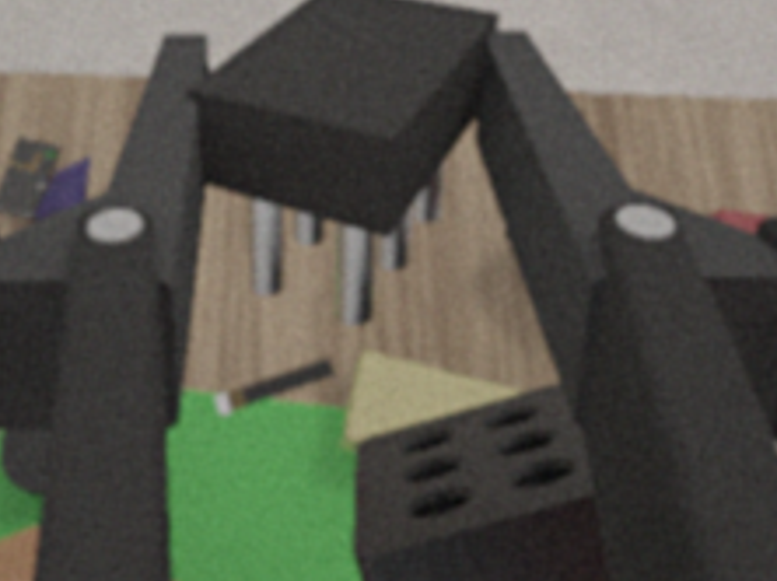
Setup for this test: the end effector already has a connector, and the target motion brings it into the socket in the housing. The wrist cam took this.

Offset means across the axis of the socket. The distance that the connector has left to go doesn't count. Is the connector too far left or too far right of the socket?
left
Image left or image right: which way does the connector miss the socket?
Image left
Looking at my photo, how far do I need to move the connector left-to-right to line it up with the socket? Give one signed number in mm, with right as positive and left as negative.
+8 mm
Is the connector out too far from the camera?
Yes
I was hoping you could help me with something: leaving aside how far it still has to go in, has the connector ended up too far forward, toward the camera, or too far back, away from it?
back
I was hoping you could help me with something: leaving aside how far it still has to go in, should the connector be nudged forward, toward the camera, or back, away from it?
forward
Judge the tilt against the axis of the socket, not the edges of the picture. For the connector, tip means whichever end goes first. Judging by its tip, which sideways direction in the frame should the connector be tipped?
Right
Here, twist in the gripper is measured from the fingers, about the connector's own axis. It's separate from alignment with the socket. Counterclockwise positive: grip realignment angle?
+27.9°
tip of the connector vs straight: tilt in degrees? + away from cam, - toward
+31.1°
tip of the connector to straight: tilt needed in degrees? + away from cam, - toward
-31.1°
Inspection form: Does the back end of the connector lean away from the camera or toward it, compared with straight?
The back end leans 31.1° toward the camera.
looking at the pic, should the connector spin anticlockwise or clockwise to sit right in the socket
anticlockwise
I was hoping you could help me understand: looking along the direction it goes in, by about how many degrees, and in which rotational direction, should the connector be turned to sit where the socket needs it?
27.8° counterclockwise
